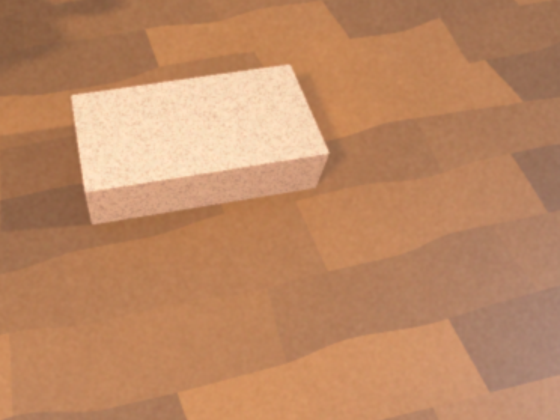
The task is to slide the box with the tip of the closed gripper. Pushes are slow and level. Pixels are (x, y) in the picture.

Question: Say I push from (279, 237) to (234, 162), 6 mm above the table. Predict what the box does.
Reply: It slides, and turns counterclockwise by about 20° (seen from above).
